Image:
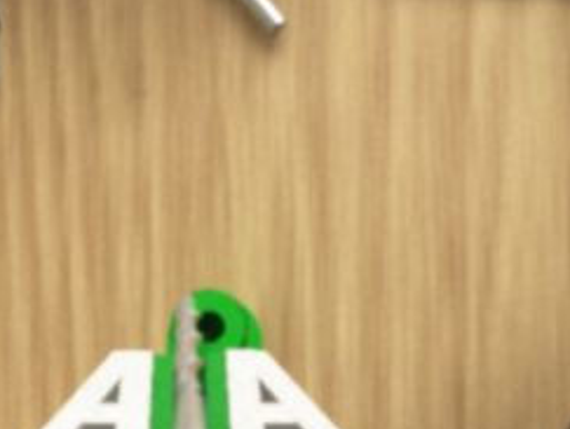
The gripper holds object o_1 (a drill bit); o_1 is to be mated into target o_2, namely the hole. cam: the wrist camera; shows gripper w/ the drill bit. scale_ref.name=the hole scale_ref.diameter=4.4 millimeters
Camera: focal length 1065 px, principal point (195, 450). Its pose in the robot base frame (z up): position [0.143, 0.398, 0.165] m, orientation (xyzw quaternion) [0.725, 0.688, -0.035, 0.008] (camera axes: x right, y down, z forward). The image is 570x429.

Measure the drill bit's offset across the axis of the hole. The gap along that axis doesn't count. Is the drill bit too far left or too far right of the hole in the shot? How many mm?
Left, 2.6 mm

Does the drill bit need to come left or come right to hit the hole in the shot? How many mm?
Right, 2.6 mm

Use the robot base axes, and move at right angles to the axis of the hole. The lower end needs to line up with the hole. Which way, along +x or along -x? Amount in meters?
0.0027 m +x

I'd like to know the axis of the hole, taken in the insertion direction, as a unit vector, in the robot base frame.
[0.00, 0.00, -1.00]

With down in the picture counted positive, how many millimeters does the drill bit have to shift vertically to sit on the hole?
2.6 mm

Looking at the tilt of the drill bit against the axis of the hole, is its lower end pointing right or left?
Left

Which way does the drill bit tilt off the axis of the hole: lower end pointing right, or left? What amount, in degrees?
4° left

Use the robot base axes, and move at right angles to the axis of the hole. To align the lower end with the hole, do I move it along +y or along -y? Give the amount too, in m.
0.0025 m +y

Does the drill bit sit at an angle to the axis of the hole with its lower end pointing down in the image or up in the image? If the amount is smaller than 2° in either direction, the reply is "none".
Up

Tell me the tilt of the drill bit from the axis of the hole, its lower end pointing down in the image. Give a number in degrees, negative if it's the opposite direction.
-27

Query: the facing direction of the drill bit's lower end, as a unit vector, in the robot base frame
[-0.46, -0.04, -0.89]

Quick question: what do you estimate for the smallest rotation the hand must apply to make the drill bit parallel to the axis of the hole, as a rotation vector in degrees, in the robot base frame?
[2, -28, 0]
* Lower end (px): (189, 306)
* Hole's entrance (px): (208, 326)
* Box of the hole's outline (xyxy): [192, 310, 225, 343]
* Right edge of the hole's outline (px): (225, 326)
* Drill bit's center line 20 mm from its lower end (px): (189, 359)
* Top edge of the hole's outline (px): (208, 310)
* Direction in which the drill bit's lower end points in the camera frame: [-0.01, -0.43, 0.90]

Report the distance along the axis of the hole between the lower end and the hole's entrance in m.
Hard to tell when looking along the axis: about 0.0000 to 0.0060 m. A side view would settle it.
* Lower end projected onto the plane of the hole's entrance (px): (189, 307)
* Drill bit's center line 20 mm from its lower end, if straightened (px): (177, 276)
